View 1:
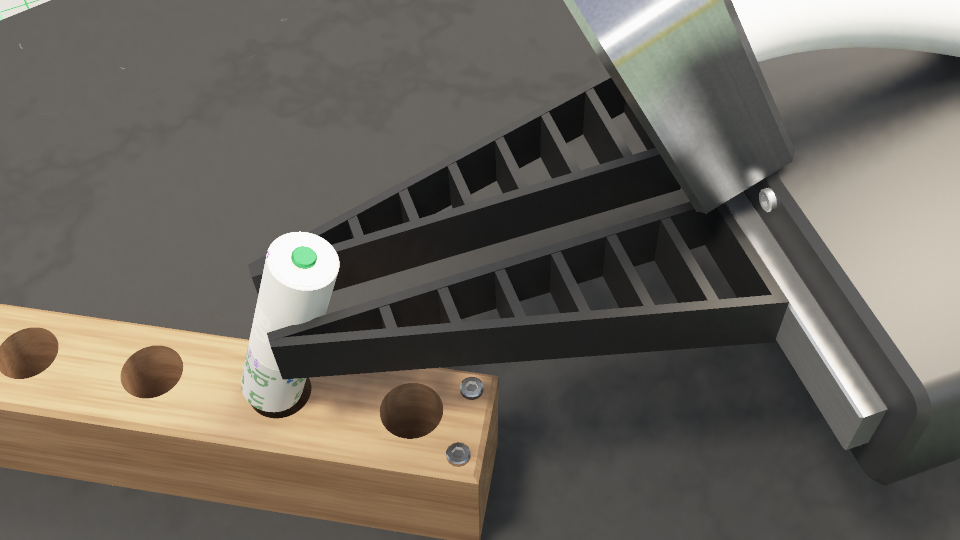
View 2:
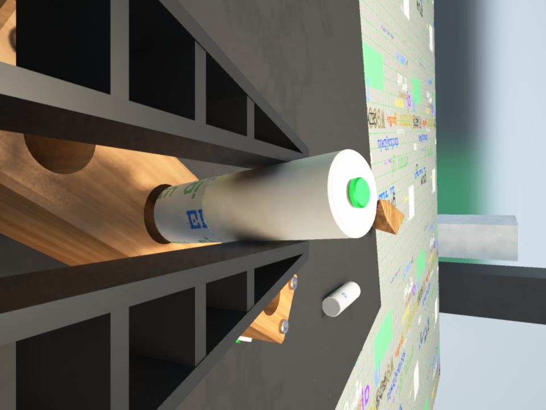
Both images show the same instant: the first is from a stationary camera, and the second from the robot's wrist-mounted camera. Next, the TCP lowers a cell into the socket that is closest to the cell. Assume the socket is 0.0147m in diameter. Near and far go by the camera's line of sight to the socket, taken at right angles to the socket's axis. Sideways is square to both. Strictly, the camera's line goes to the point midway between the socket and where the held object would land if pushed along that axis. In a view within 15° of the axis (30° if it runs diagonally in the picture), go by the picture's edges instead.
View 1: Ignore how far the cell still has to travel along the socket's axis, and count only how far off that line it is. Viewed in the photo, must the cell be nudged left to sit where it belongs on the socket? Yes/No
No
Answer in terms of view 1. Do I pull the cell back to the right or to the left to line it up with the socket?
right
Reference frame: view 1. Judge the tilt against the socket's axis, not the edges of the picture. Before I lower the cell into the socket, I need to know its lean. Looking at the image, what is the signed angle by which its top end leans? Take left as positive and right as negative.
-15°
